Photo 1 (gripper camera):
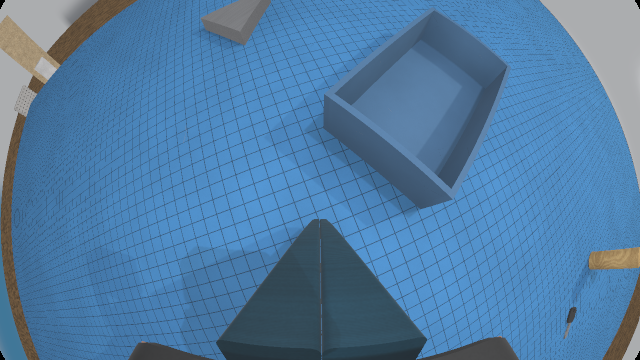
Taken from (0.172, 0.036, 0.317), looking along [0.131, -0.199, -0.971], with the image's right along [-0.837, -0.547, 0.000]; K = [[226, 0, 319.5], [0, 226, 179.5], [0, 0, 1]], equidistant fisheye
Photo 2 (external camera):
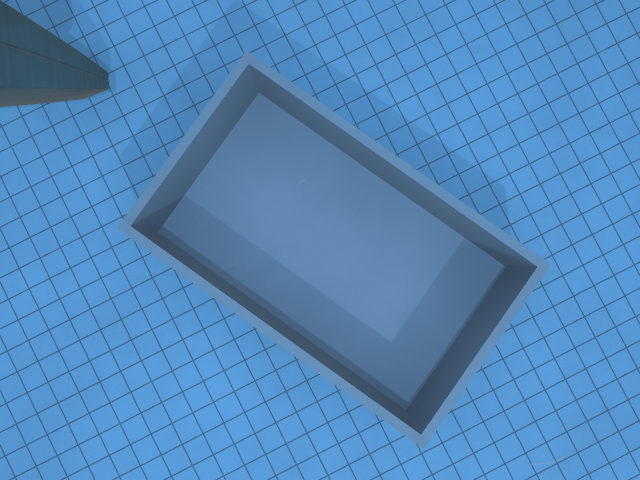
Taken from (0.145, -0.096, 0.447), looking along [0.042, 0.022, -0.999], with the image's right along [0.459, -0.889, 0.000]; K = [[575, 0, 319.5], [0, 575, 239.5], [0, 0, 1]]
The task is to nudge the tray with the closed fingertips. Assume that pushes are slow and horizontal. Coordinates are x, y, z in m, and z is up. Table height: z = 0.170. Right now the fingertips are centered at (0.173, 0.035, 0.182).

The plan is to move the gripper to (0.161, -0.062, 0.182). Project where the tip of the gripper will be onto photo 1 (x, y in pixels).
(408, 121)

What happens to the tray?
It slides along with almost no turn.

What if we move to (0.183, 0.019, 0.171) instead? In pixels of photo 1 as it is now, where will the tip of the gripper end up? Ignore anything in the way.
(320, 201)

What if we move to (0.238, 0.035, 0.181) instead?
(236, 174)
